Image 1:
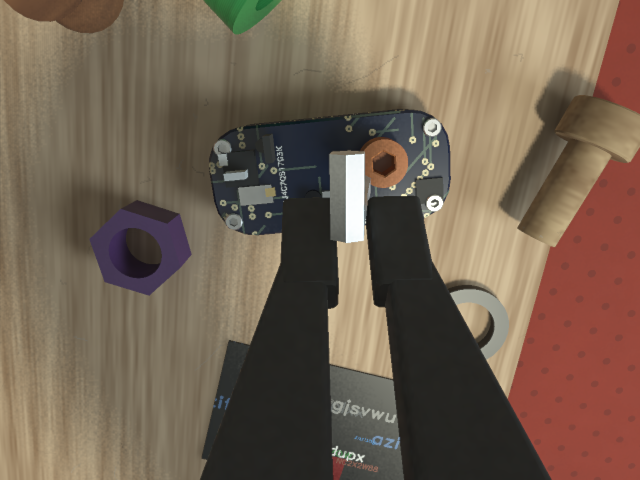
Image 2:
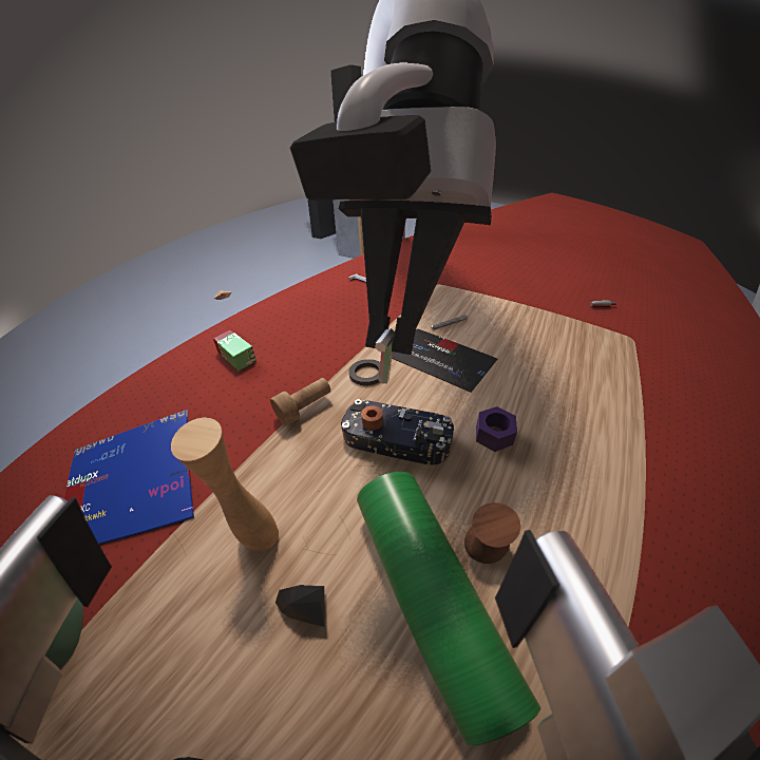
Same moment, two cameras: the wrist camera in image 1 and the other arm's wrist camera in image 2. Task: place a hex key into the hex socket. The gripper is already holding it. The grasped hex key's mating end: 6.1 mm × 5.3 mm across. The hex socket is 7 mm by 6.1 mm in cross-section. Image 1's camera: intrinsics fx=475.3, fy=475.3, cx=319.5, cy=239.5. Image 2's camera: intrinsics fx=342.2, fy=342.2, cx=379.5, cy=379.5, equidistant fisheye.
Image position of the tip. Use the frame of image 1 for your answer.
x=358, y=184

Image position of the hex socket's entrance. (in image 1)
x=383, y=164

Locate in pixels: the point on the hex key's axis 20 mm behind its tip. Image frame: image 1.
x=352, y=204

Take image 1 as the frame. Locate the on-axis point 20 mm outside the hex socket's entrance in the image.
x=393, y=175

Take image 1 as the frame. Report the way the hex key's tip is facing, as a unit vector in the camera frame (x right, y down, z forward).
[0.14, -0.29, 0.95]

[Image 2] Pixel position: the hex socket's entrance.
x=371, y=413

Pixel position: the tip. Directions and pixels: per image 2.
x=383, y=380

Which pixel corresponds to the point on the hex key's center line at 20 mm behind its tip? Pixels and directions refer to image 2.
x=386, y=352

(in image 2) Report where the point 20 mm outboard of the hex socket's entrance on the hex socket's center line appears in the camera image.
x=369, y=389

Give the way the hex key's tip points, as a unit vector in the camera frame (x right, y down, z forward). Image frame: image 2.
[-0.07, 0.74, 0.66]

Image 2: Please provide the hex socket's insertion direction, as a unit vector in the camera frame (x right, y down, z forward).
[0.04, 0.77, 0.63]

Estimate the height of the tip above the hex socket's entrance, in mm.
28

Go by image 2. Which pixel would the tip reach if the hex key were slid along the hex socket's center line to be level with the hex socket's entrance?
x=385, y=416

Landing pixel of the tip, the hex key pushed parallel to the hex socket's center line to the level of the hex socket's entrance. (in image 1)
x=352, y=166

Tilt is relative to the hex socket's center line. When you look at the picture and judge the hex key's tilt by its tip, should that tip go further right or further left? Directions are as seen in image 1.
The tip should go further left.

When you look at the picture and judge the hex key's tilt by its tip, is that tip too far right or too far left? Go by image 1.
The tip is too far right.

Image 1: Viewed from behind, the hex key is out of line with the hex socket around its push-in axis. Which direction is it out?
Clockwise

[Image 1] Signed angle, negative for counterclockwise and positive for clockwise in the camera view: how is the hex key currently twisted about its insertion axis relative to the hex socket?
5°

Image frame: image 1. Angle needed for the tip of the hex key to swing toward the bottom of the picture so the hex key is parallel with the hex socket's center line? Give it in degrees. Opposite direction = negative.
1

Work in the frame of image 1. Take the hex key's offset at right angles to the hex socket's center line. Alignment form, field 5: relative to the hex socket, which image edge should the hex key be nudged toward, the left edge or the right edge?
Right edge

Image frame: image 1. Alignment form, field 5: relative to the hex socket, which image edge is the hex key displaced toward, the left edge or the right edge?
Left edge

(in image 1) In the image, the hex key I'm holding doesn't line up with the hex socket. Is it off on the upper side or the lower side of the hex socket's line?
lower

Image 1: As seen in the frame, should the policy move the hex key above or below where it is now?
Above

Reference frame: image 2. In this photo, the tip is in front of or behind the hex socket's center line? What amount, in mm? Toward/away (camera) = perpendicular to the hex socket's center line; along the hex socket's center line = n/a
3 mm in front

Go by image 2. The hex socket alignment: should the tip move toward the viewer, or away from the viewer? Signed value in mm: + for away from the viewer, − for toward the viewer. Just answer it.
3
